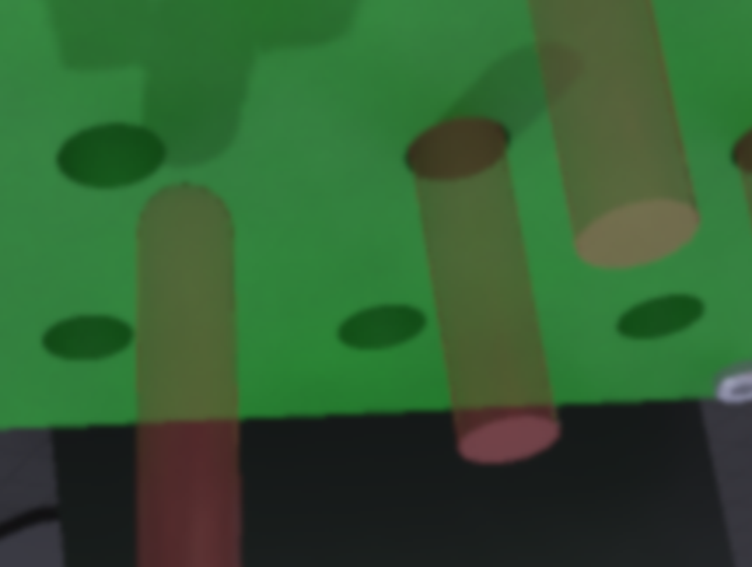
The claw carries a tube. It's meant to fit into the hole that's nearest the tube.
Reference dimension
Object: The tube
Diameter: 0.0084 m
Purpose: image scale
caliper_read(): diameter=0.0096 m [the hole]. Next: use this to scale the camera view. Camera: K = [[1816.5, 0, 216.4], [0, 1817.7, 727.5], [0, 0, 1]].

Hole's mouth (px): (111, 156)
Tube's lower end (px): (185, 191)
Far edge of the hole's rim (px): (116, 188)
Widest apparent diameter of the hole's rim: 110 px
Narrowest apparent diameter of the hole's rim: 65 px
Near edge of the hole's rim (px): (106, 123)
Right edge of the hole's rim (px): (165, 150)
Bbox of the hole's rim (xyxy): [56, 123, 165, 188]
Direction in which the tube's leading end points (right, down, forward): [-0.01, -0.96, 0.28]
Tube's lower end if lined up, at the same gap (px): (115, 193)
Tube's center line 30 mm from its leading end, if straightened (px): (225, 508)
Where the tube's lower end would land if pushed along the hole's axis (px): (180, 155)

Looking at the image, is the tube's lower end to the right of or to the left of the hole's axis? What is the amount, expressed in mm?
Right, 6.0 mm

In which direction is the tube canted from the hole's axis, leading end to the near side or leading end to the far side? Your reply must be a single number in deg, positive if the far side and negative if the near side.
0

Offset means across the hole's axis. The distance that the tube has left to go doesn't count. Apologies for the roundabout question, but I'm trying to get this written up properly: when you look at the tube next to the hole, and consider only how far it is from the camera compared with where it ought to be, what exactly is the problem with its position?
It's too far from the camera

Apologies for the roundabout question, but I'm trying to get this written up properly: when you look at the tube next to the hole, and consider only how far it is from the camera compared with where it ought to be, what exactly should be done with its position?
Move it closer to the camera

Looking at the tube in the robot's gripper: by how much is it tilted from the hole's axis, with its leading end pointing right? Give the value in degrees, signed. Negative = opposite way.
6
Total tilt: 6°
